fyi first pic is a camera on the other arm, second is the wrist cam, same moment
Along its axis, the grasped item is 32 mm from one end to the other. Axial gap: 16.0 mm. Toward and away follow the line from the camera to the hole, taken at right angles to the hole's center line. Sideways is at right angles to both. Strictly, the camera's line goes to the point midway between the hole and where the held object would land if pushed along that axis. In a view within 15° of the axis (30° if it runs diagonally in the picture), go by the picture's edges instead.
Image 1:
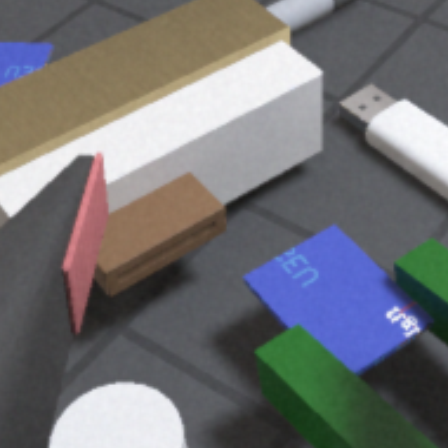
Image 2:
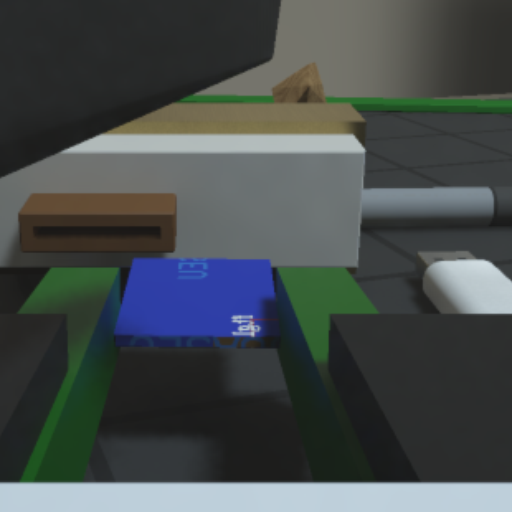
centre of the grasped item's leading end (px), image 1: (289, 252)
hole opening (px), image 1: (168, 251)
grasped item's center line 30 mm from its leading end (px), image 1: (380, 347)
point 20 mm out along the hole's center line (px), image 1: (222, 310)
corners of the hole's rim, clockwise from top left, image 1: (117, 275), (215, 220), (216, 228), (119, 283)
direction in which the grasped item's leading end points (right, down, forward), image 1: [-0.59, -0.55, 0.60]
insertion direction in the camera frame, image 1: [-0.61, -0.52, 0.60]
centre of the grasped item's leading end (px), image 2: (201, 263)
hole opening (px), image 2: (97, 232)
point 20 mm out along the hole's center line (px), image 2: (84, 268)
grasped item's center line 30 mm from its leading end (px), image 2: (197, 335)
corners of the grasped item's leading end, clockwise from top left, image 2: (133, 257), (269, 258), (269, 270), (134, 268)
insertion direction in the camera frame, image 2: [0.00, -0.37, 0.93]
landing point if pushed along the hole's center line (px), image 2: (201, 236)
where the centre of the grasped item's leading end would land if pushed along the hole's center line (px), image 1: (245, 210)

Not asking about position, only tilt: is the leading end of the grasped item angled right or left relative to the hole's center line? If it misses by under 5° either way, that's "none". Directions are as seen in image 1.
none

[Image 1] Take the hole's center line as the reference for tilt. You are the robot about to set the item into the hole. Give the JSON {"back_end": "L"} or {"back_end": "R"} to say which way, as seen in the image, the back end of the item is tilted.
{"back_end": "L"}

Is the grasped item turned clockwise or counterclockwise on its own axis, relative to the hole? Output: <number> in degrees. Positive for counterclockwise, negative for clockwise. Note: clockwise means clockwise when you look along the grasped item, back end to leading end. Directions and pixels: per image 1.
0.0

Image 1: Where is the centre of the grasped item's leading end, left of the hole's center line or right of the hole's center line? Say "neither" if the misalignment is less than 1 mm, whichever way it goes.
right

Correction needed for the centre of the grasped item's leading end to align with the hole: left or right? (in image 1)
left

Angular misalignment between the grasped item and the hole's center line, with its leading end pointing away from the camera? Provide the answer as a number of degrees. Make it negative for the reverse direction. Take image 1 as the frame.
-0.3
